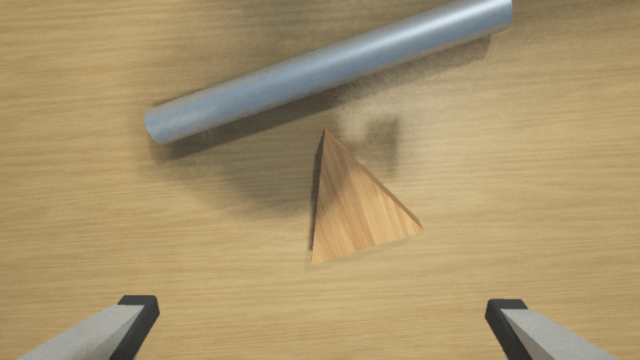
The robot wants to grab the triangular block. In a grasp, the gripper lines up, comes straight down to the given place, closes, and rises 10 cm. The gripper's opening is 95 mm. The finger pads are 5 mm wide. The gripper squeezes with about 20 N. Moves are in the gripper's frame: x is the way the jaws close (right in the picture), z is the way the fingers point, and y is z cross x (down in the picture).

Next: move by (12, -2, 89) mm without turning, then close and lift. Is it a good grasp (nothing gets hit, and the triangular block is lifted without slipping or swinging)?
No
